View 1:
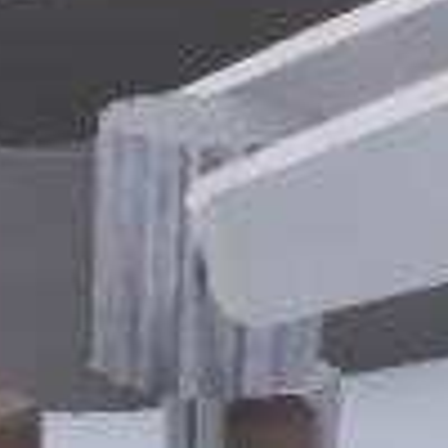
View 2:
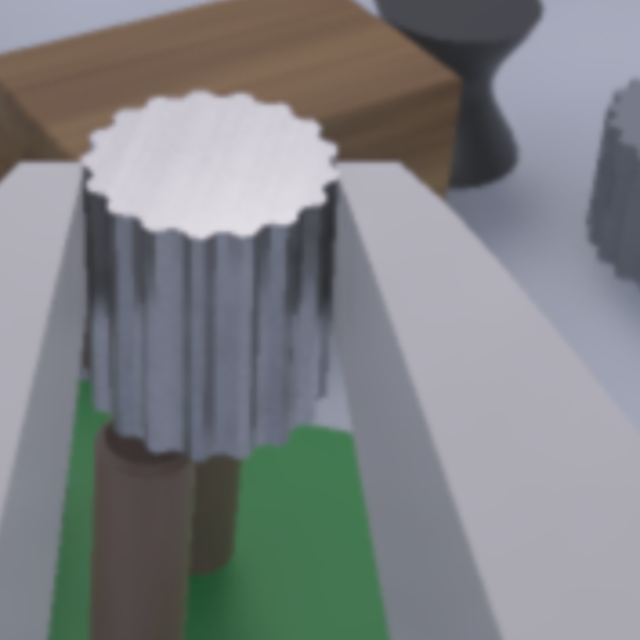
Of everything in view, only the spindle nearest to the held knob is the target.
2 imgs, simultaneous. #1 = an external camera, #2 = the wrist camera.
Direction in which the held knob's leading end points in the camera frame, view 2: [0.00, 0.85, 0.53]
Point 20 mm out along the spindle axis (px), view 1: (272, 192)
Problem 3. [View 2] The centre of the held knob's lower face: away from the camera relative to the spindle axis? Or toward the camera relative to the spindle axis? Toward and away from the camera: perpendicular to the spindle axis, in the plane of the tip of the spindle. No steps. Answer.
Away
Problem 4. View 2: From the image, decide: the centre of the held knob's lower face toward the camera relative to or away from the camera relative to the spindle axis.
Away
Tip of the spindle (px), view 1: (270, 405)
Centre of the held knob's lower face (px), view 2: (208, 377)
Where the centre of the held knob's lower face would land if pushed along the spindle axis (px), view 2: (206, 402)
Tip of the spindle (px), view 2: (146, 436)
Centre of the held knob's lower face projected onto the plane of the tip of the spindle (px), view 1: (205, 391)
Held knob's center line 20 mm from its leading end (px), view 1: (214, 153)
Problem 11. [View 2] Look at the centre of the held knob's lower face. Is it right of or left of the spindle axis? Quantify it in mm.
Right, 5.2 mm
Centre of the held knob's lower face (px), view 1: (206, 362)
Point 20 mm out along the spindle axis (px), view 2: (155, 248)
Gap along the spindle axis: 2.8 mm
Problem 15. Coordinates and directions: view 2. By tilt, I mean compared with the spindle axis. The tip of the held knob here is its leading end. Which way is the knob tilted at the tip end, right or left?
Right
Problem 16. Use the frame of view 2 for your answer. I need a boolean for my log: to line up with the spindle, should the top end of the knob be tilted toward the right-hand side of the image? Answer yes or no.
yes
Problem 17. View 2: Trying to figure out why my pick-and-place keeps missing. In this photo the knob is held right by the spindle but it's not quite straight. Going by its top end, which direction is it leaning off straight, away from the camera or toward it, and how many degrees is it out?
Toward the camera, 2°
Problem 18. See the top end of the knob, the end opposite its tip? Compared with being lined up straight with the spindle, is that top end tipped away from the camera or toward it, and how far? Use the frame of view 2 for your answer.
Toward the camera, 2 degrees.
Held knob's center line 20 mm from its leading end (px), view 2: (210, 193)
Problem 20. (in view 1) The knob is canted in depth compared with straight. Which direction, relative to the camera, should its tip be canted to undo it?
Toward the camera
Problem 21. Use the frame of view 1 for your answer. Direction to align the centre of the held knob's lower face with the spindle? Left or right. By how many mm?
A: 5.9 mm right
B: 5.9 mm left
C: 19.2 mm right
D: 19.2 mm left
A
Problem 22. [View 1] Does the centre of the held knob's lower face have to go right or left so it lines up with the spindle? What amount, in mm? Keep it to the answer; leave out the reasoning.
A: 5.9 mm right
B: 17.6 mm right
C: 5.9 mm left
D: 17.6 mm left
A
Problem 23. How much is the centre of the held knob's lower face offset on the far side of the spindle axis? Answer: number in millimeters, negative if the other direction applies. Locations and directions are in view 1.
4.2
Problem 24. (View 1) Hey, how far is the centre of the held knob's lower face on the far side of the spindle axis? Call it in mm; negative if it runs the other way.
4.2
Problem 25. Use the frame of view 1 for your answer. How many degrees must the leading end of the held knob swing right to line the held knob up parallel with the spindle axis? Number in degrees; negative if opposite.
2
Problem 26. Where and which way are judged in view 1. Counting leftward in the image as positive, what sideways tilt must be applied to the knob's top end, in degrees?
2°
